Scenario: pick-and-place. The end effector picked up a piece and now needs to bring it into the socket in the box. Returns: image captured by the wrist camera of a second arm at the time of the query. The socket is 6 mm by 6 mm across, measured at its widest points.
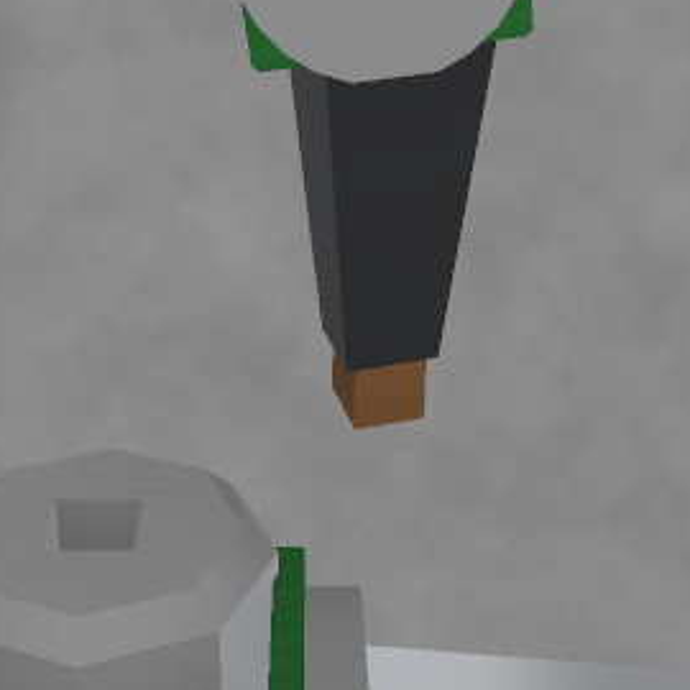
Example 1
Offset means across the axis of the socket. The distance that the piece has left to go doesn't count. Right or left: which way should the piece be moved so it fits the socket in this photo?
left
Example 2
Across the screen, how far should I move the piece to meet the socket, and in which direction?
20.3 mm to the left
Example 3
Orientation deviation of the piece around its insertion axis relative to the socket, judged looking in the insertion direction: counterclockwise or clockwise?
counterclockwise
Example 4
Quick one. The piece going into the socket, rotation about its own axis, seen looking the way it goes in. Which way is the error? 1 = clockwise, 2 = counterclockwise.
2
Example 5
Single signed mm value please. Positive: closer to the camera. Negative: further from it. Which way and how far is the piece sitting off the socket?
-14.2
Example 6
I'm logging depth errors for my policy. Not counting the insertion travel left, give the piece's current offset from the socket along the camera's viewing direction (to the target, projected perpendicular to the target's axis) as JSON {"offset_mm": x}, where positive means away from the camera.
{"offset_mm": 14.2}
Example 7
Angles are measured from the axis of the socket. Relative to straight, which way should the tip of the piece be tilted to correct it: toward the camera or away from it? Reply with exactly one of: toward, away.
toward
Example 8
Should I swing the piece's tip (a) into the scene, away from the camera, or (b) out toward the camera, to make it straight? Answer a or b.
b
